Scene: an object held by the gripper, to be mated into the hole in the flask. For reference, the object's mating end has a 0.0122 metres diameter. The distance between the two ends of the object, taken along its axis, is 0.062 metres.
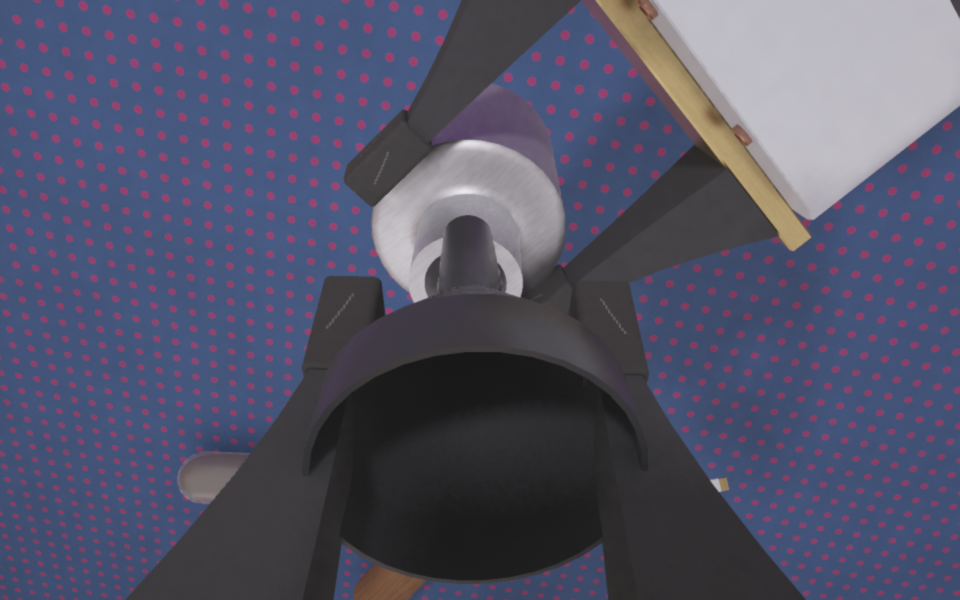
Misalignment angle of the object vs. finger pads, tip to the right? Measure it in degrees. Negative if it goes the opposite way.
-2.3

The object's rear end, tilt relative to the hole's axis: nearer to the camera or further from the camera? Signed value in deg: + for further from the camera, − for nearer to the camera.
0.0

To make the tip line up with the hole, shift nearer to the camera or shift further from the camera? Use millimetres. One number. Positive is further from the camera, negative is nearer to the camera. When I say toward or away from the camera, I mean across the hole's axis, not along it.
15.7

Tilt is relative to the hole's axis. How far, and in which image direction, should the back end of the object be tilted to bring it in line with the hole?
2.8° to the left

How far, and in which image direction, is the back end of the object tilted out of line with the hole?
2.8° to the right
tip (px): (467, 236)
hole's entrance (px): (465, 284)
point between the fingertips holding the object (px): (477, 304)
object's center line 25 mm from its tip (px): (470, 308)
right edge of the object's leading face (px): (492, 237)
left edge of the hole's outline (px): (424, 281)
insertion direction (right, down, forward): [0.01, -0.55, 0.84]
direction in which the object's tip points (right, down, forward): [-0.04, -0.55, 0.83]

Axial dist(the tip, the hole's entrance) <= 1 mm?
no
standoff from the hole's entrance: 6.9 mm
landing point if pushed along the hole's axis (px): (468, 220)
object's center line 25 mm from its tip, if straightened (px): (463, 308)
